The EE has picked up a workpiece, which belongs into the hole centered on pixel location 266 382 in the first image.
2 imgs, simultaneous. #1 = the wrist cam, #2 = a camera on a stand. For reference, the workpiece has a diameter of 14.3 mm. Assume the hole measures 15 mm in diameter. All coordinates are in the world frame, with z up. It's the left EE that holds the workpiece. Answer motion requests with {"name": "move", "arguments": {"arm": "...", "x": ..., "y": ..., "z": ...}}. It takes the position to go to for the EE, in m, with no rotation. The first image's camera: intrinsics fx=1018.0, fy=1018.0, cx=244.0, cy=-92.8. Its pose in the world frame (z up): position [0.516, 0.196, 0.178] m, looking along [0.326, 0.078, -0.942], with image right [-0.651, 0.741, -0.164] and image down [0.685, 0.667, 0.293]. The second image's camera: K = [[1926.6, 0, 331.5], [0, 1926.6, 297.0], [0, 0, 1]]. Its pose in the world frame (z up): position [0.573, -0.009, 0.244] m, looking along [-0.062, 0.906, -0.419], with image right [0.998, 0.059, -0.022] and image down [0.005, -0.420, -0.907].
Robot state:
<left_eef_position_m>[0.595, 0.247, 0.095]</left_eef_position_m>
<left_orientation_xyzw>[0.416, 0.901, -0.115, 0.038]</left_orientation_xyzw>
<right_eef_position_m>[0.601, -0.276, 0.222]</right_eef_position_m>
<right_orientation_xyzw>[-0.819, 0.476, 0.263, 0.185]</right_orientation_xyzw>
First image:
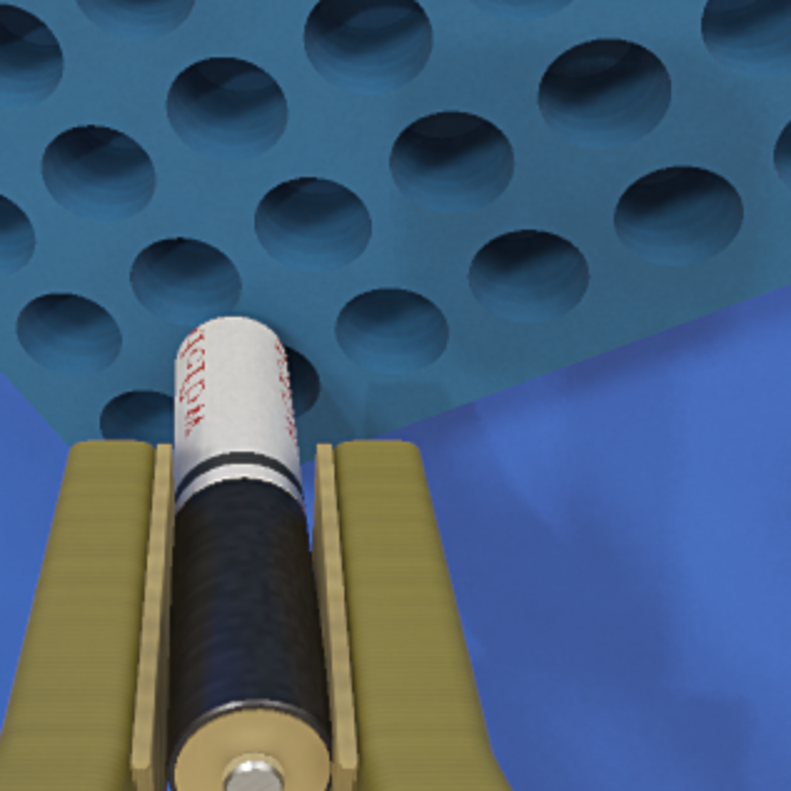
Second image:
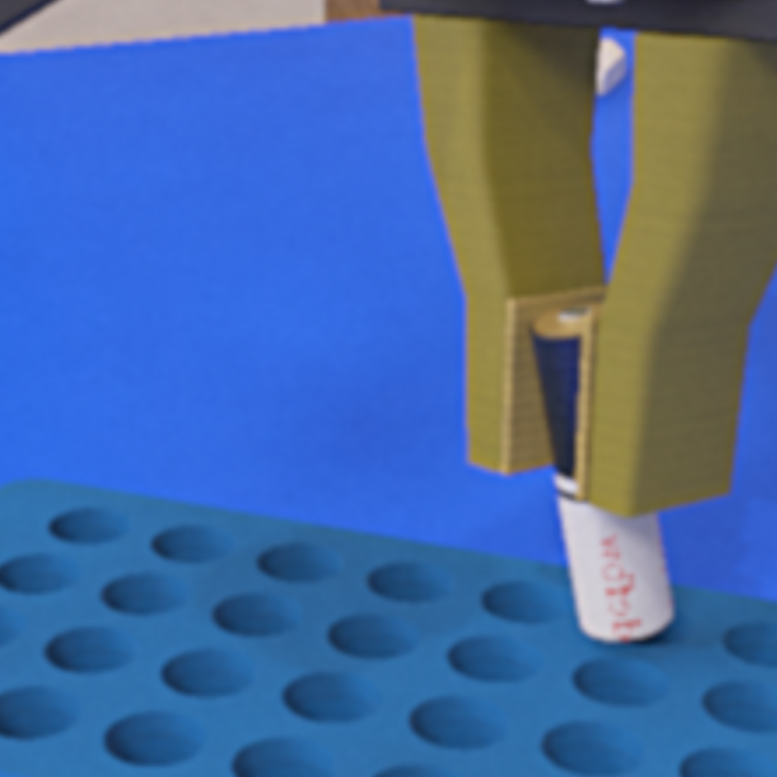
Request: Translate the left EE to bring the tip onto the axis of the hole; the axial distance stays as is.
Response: {"name": "move", "arguments": {"arm": "left", "x": 0.599, "y": 0.256, "z": 0.094}}

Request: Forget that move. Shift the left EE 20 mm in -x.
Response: {"name": "move", "arguments": {"arm": "left", "x": 0.575, "y": 0.247, "z": 0.095}}
